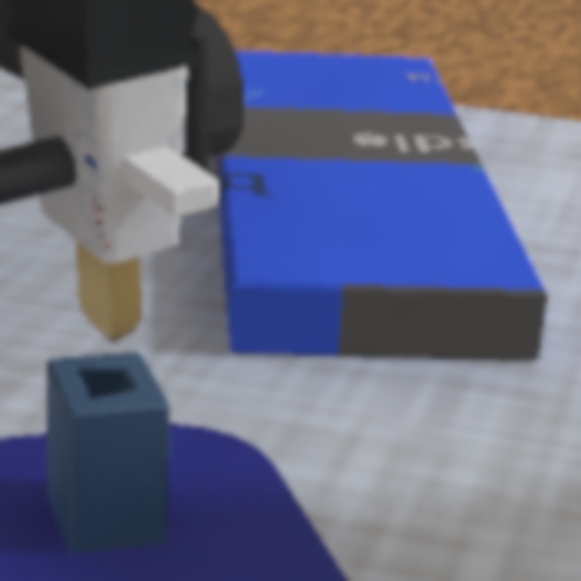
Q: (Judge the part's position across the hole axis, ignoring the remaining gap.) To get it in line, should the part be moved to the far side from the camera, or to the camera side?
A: To the far side from the camera, 2 mm.

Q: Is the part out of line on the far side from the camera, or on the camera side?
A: On the camera side, 2 mm.

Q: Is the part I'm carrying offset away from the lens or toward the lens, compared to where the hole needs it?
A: It's offset toward the lens.

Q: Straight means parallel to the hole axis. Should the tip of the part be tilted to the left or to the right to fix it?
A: The tip should be tilted to the left.

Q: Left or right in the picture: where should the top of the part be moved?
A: Right

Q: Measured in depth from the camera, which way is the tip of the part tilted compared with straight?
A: Away from the camera

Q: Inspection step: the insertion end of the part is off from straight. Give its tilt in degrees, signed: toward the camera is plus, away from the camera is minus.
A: -6°

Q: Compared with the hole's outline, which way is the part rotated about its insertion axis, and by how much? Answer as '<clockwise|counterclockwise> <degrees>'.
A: counterclockwise 17

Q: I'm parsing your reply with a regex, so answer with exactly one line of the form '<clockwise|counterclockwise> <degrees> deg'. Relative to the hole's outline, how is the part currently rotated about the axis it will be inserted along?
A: counterclockwise 17 deg

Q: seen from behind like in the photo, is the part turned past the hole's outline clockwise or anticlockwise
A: anticlockwise

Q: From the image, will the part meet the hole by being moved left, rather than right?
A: Yes

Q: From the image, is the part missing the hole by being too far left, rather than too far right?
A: No
